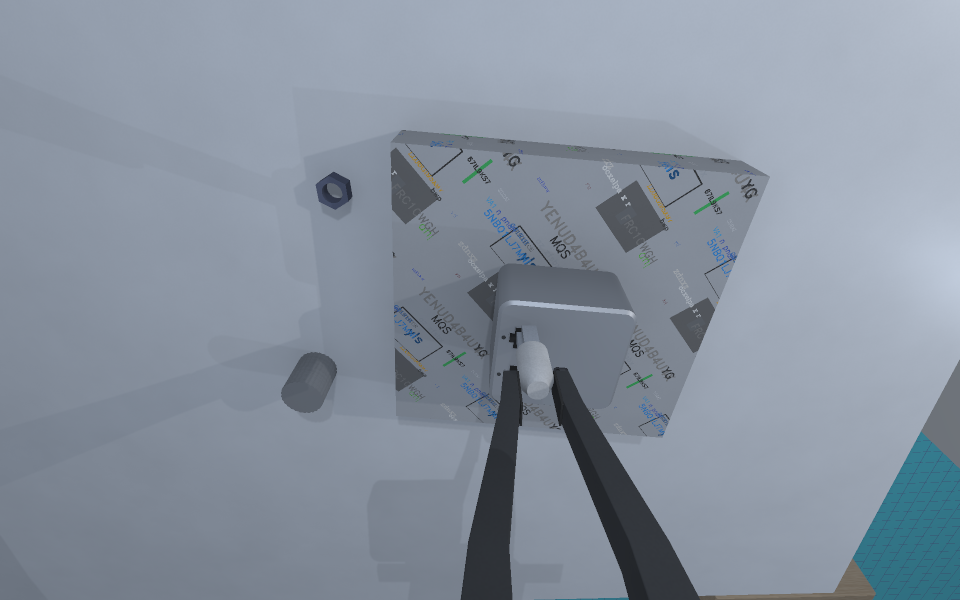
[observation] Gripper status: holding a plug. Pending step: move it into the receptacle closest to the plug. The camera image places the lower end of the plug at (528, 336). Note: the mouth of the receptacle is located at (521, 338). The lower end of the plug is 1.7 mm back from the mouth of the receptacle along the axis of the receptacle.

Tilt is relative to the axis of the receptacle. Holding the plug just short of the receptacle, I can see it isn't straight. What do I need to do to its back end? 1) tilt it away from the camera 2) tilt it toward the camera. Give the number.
1
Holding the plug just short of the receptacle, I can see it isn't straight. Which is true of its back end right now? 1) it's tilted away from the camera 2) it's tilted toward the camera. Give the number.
2
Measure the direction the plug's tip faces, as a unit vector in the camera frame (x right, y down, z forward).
[0.00, -0.45, 0.89]
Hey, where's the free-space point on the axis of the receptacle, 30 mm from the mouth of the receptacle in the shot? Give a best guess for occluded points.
(524, 381)
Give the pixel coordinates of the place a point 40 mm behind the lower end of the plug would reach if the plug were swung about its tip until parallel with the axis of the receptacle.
(534, 396)
